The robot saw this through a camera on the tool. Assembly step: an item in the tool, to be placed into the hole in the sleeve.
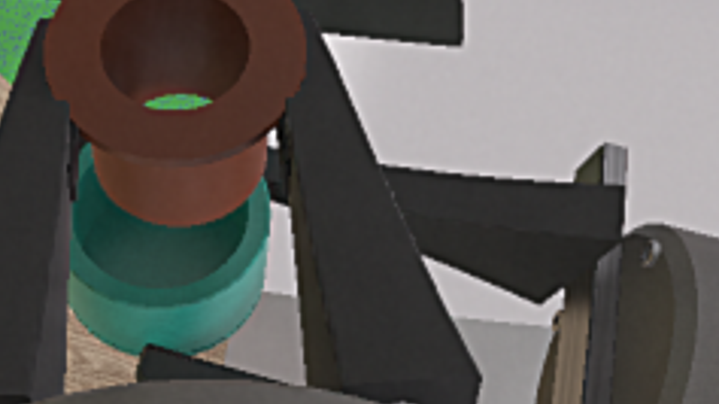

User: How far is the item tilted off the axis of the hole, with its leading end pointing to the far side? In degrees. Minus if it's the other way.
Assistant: 0
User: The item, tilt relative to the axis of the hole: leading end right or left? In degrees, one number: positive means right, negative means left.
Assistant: 1
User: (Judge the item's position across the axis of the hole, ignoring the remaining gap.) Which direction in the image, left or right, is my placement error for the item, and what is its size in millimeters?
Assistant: Right, 3.4 mm
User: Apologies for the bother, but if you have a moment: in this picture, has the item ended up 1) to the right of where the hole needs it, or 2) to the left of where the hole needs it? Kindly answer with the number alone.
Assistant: 1
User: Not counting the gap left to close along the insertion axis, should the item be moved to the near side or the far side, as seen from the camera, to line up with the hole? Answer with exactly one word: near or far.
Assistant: far
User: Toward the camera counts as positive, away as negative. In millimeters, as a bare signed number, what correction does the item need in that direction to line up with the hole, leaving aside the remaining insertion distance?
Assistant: -5.3
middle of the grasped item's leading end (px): (180, 150)
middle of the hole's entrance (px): (160, 209)
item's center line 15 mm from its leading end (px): (177, 95)
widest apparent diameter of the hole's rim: 177 px
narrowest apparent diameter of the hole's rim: 153 px
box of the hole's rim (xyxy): [71, 135, 248, 288]
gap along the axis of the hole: 29.1 mm
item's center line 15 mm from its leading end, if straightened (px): (178, 95)
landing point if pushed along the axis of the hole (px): (182, 237)
